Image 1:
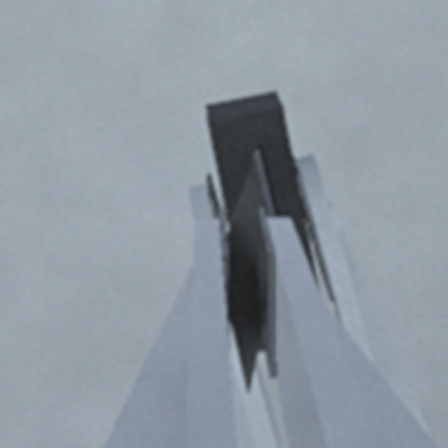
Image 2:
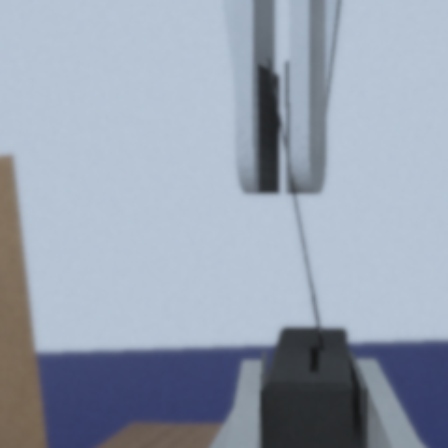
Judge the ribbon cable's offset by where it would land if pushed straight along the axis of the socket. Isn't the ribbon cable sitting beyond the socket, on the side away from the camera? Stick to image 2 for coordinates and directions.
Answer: Yes
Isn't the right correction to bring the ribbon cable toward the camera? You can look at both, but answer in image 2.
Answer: Yes
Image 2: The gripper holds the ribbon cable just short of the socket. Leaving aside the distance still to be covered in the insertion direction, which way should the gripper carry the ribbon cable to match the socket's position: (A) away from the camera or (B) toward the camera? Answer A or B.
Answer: B
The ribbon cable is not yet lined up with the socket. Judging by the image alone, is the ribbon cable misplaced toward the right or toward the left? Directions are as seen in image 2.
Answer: Toward the right
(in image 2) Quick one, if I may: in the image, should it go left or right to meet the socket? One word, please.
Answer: left
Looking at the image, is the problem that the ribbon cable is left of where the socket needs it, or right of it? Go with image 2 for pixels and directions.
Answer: It's right of it.
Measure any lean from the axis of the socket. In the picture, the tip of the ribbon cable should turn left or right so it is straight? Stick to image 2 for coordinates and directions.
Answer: left
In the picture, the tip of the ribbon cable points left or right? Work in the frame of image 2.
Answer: right
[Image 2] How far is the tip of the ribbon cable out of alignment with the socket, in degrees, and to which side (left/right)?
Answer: 10 degrees, right
